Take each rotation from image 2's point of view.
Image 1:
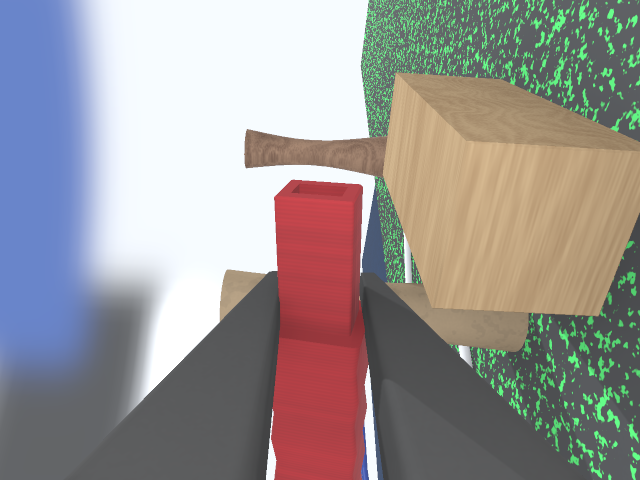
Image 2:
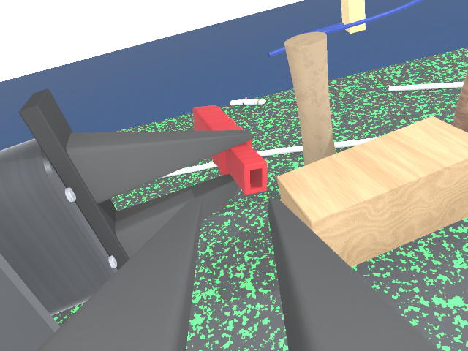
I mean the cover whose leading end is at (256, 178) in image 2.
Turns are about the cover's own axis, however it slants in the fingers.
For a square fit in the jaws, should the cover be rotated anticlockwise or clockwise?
Anticlockwise
